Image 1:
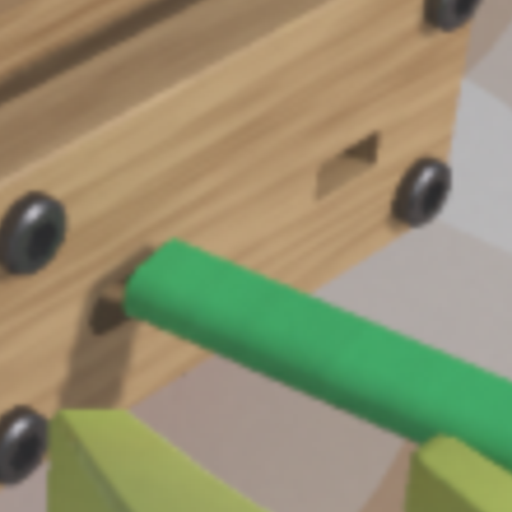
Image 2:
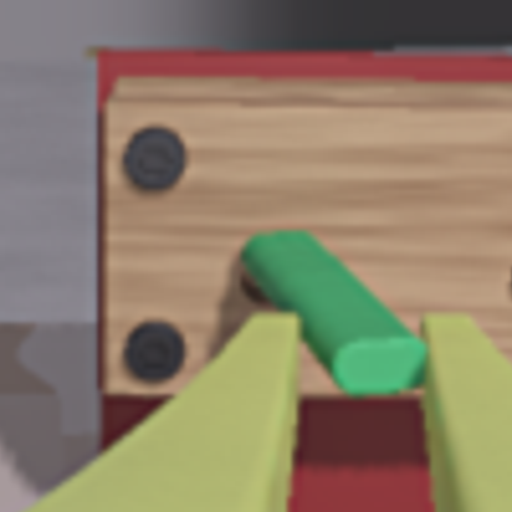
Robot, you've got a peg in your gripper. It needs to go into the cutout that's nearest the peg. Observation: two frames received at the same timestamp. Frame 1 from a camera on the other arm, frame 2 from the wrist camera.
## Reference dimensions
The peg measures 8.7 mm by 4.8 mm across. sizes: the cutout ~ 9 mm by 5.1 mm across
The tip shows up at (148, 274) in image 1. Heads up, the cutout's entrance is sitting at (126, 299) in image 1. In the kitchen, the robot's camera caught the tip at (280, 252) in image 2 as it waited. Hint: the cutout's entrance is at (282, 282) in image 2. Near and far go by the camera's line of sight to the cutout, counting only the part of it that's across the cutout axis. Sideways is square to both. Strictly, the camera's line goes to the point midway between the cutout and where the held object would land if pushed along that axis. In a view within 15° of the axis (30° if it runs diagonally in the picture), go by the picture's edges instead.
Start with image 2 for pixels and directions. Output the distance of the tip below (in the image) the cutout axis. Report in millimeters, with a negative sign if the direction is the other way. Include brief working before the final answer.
Tip at (280, 252), cutout at (282, 282)
Gap along the axis ≈ 2.2 mm
Pushed straight in, it lands at (279, 247)
Its miss has a component of 35.1 px up in the image
Scale that way ≈ 9.01 px/mm
Offset = 35.1 / 9.01 = 3.9 mm
Answer: -3.9
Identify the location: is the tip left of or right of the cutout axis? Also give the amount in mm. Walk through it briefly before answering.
Tip at (280, 252), cutout at (282, 282)
Gap along the axis ≈ 2.2 mm
Pushed straight in, it lands at (279, 247)
Its miss has a component of 1.8 px left
Scale that way ≈ 9.27 px/mm
Offset = 1.8 / 9.27 = 0.2 mm
Answer: left, 0.2 mm
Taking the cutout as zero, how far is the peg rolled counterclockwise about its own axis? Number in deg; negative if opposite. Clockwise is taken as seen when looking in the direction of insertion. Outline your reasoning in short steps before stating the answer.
Across its tip, its midline runs from (244, 254) to (316, 250)
Matched to the cutout, that would run from (244, 253) to (316, 251)
So it's rolled about 1° counterclockwise
Answer: 1
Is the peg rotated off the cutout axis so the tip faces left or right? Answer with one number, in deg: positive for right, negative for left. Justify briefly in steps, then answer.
Tip at (280, 252)
30 mm back along its center line: (348, 328)
If it were straight, that would be at (291, 328)
The difference has a component of 57.6 px right
At about 11.22 px/mm, that's 57.6 / 11.22 = 5.1 mm
Its rear end leans asin(5.1 / 30) = 10° that way, so its tip points left
Answer: -10
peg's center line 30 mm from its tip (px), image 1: (492, 424)
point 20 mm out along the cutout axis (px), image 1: (320, 415)
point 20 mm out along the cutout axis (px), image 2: (289, 332)
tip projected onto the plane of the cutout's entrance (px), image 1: (127, 262)
